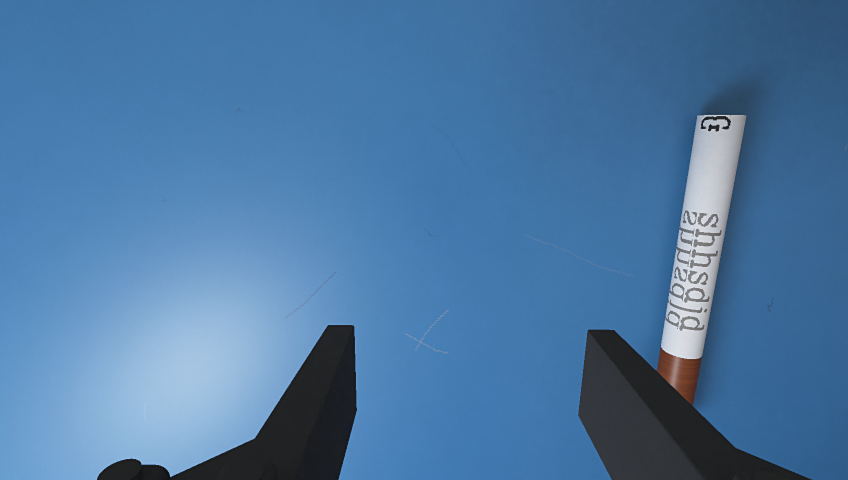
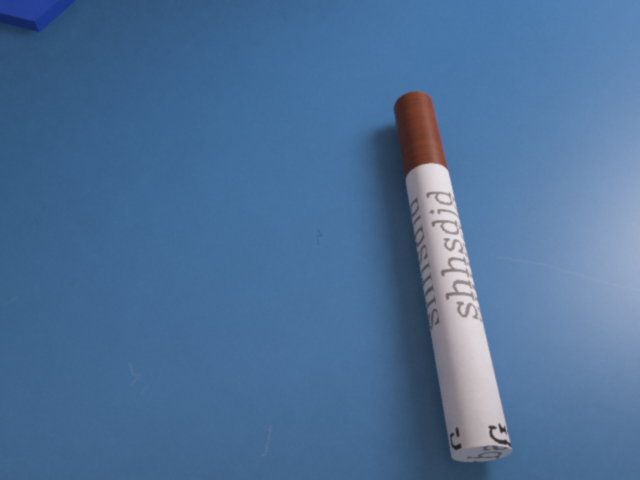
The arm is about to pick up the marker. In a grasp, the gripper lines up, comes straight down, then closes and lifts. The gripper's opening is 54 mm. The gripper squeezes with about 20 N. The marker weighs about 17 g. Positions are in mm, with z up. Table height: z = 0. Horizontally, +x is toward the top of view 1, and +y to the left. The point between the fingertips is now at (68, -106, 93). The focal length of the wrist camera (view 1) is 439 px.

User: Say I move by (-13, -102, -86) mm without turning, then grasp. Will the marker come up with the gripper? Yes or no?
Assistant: Yes

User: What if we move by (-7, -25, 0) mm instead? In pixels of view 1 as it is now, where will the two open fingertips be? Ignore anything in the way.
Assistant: (458, 398) and (683, 402)

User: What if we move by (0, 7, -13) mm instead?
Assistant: (337, 344) and (539, 347)

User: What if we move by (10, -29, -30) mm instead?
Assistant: (466, 288) and (648, 291)

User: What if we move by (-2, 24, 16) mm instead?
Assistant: (228, 418) and (491, 423)
